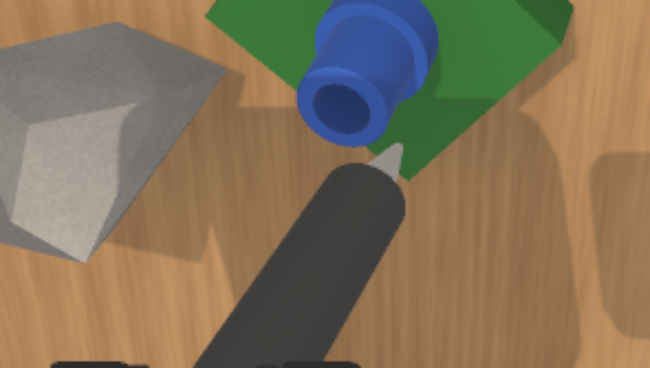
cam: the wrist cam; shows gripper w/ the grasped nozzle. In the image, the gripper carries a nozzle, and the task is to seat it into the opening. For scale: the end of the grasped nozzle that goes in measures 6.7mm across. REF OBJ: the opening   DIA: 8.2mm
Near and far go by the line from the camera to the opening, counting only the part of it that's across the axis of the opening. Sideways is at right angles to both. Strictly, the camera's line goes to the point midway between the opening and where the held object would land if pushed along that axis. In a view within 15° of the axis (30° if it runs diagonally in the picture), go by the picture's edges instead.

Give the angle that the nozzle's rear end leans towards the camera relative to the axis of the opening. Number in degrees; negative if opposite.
6
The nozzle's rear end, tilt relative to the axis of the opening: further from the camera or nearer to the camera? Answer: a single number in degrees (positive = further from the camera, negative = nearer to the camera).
-6
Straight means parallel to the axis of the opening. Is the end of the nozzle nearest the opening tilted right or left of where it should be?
right
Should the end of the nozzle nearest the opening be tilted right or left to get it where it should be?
left
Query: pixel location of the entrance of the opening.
(341, 109)
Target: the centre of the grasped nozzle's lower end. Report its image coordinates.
(398, 147)
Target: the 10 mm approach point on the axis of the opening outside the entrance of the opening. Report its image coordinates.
(322, 145)
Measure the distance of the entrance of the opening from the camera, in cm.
21.6 cm
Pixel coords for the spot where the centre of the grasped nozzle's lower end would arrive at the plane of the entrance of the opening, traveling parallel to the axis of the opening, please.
(414, 111)
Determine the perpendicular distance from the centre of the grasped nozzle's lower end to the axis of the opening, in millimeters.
11 mm
